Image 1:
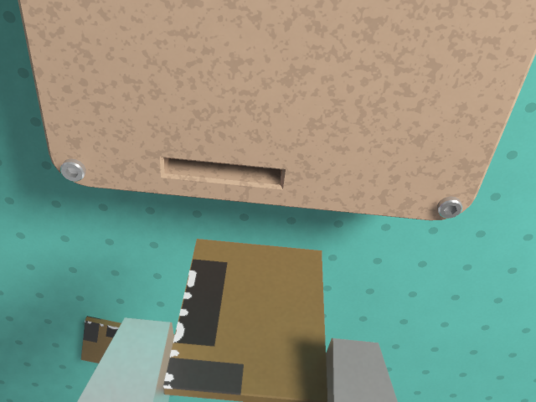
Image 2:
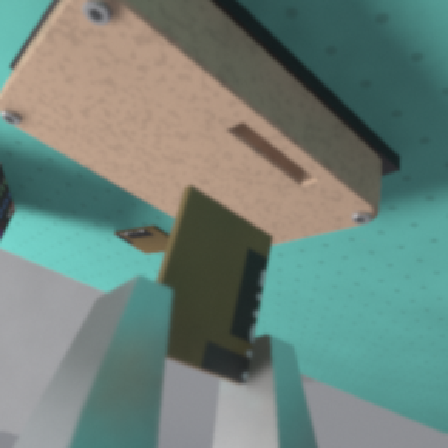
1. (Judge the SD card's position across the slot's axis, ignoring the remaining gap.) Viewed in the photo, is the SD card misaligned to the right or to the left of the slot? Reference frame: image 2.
Left

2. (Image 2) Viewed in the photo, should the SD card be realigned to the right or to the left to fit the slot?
Right

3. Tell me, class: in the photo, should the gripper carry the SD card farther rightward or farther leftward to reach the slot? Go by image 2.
It should carry it farther rightward.

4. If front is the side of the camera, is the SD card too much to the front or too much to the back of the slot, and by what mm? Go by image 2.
Too much to the front, 7 mm.

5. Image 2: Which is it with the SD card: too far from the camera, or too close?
Too close to the camera, 7 mm.
